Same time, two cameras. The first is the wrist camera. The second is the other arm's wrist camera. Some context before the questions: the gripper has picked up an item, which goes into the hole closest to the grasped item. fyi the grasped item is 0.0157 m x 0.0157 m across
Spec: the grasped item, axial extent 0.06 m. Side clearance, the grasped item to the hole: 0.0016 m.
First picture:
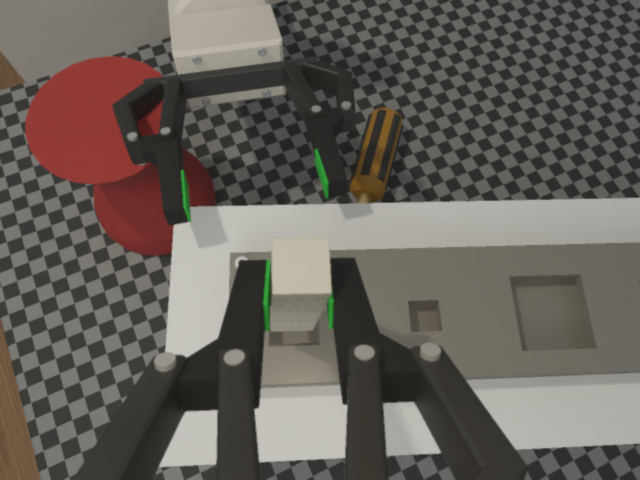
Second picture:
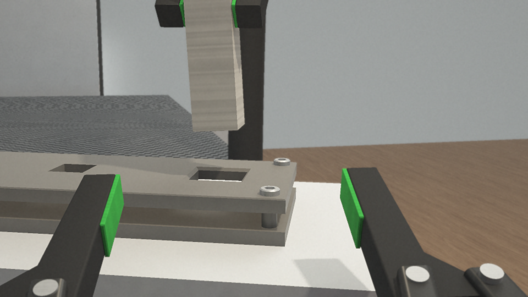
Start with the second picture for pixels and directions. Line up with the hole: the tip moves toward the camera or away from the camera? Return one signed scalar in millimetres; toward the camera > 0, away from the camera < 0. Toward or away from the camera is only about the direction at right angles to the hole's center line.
-1
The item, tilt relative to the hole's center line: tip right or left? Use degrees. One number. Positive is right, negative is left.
4
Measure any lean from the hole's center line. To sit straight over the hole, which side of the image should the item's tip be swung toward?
Left
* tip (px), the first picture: (291, 310)
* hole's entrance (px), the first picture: (293, 320)
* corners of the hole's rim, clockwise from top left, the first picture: (270, 298), (315, 297), (317, 342), (271, 343)
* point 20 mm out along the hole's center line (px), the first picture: (293, 310)
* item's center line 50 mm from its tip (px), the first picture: (299, 275)
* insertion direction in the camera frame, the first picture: [-0.04, 0.34, 0.94]
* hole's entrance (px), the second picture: (218, 173)
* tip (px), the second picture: (219, 127)
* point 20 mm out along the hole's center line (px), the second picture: (217, 119)
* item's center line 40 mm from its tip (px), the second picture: (212, 12)
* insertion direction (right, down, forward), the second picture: [-0.01, 0.98, 0.18]
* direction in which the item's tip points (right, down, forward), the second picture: [0.05, 0.98, 0.17]
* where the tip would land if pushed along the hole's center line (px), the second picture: (219, 174)
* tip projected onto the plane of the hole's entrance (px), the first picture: (292, 319)
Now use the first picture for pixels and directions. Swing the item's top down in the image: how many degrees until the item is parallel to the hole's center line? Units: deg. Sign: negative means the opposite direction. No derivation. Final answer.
0
